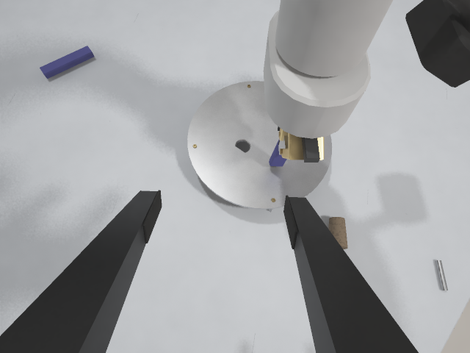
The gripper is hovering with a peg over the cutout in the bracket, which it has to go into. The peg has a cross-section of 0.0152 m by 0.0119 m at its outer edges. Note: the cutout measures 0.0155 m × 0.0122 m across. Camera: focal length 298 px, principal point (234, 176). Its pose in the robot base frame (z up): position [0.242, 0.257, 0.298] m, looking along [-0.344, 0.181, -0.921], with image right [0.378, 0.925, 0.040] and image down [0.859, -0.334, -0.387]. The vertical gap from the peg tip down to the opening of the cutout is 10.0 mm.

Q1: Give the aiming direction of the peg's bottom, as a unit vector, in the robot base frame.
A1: [-0.02, -0.05, -1.00]
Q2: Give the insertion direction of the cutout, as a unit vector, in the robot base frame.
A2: [0.00, 0.00, -1.00]
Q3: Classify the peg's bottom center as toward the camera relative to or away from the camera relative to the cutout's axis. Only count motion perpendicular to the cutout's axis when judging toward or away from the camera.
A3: toward
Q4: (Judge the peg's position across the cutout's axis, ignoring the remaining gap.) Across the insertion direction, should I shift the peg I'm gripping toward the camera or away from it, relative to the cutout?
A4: I should shift it away from the camera.
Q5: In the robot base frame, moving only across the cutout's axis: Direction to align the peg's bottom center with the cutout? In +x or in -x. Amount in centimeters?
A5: -x, 3.5 cm
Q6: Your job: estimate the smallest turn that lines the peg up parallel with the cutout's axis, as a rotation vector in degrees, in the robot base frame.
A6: [3, -1, 0]
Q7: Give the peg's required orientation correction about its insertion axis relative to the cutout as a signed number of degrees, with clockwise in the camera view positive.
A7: 36°
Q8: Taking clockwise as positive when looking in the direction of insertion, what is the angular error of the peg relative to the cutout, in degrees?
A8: -36°
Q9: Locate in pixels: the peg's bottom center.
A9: (276, 162)
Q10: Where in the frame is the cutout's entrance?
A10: (242, 146)
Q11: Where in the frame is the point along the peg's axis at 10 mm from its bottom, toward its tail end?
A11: (278, 158)
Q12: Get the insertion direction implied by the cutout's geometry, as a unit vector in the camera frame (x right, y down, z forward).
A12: [-0.04, 0.39, 0.92]
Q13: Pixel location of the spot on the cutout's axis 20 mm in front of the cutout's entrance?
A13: (244, 136)
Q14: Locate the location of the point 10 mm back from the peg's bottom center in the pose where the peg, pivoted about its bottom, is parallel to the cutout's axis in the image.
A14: (277, 158)
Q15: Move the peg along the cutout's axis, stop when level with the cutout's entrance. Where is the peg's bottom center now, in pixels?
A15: (274, 166)
